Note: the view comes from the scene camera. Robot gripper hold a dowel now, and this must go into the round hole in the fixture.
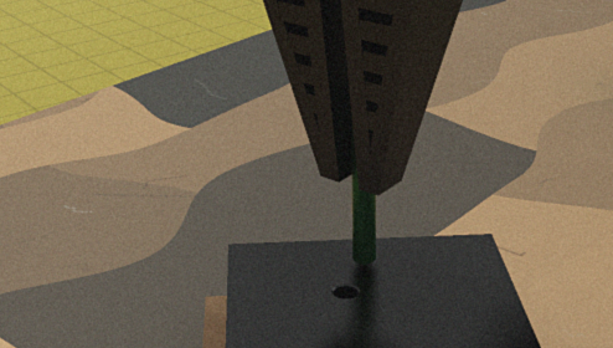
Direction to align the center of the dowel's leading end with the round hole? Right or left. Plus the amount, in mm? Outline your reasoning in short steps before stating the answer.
Tip at (364, 260), round hole at (345, 291)
Gap along the axis ≈ 0.8 mm
Pushed straight in, it lands at (364, 264)
Its miss has a component of 18.6 px right
Scale that way ≈ 5.38 px/mm
Offset = 18.6 / 5.38 = 3.5 mm
Final answer: 3.5 mm left
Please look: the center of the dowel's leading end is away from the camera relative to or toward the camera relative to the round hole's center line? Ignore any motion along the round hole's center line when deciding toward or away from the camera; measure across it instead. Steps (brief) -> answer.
Tip at (364, 260), round hole at (345, 291)
Gap along the axis ≈ 0.8 mm
Pushed straight in, it lands at (364, 264)
Its miss has a component of 27.5 px away from the camera
Scale that way ≈ 2.76 px/mm
Offset = 27.5 / 2.76 = 10.0 mm
Final answer: away
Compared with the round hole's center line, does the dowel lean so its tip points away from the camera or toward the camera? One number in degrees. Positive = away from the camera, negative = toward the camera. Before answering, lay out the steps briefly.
If it were straight, the dowel would be seen about 60° from end-on
It's seen about 59° from end-on
Its upper end leans 60 - 59 = 1° toward the camera, so its tip points away from the camera
Final answer: 1
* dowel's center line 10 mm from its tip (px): (364, 214)
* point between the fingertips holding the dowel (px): (360, 178)
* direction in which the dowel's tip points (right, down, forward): [0.04, 0.90, 0.43]
